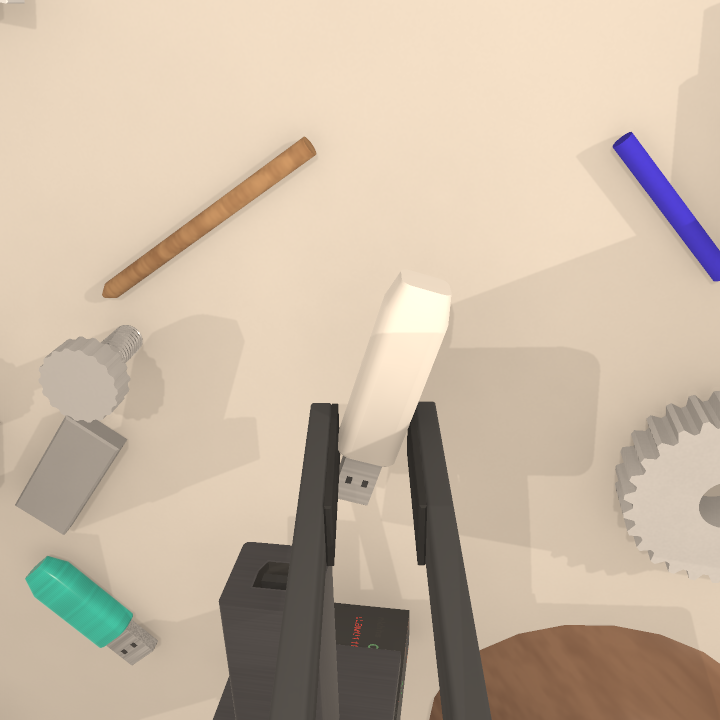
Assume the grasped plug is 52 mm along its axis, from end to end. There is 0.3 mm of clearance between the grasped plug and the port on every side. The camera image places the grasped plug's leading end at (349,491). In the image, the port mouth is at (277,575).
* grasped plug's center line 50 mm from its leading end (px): (423,290)
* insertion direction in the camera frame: [0.02, 0.89, 0.45]
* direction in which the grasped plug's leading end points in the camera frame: [-0.28, 0.84, 0.46]
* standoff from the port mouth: 9.4 mm
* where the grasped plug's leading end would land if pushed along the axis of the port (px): (350,525)
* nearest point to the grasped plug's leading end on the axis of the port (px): (274,540)
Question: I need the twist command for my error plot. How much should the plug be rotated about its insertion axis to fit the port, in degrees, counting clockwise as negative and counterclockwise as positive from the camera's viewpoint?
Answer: -8°
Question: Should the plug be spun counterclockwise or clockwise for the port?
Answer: Clockwise
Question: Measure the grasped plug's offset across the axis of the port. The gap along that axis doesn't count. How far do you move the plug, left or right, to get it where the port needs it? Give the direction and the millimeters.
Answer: 16.5 mm left
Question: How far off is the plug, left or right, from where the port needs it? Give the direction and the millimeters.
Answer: 16.5 mm right
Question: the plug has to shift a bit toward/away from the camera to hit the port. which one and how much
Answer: toward, 14.4 mm
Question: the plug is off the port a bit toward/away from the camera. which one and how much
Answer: away, 14.4 mm
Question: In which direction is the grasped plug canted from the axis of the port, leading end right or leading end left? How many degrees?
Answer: left, 17°
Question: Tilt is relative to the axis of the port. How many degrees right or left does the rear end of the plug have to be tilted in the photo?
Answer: 17° left.
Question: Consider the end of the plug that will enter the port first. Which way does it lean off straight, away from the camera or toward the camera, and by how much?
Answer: Away from the camera, 4°
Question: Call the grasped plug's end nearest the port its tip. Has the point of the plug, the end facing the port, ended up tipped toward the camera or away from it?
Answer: Away from it
